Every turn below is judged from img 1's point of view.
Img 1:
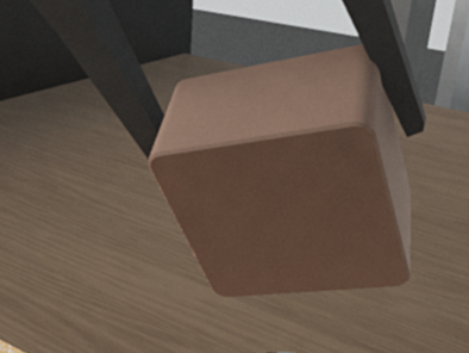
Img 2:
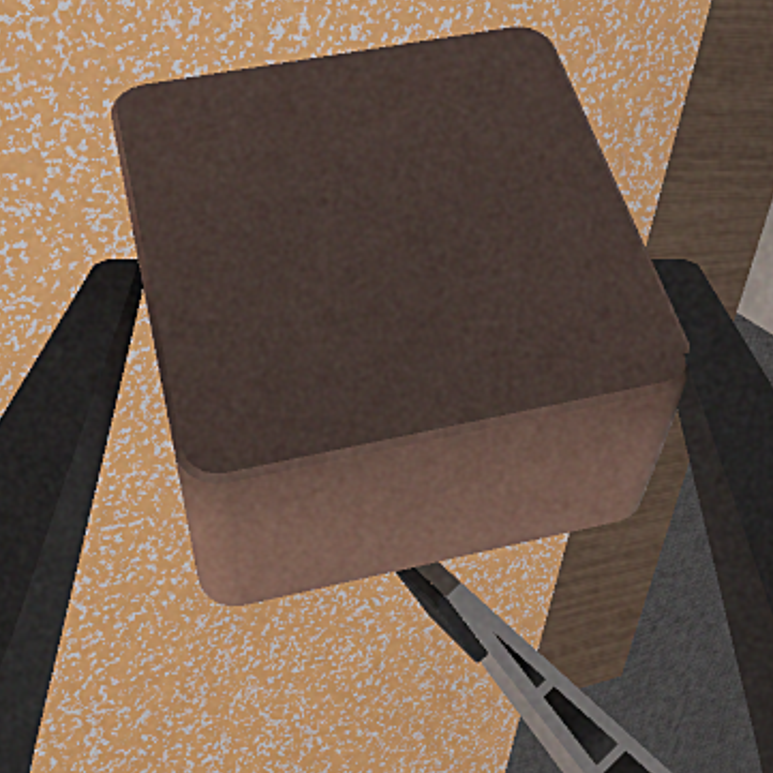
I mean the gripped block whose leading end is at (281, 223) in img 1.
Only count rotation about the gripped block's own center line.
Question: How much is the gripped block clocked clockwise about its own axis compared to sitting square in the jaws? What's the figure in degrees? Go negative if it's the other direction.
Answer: 15
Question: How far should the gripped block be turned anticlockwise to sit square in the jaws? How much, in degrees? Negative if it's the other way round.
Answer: 15
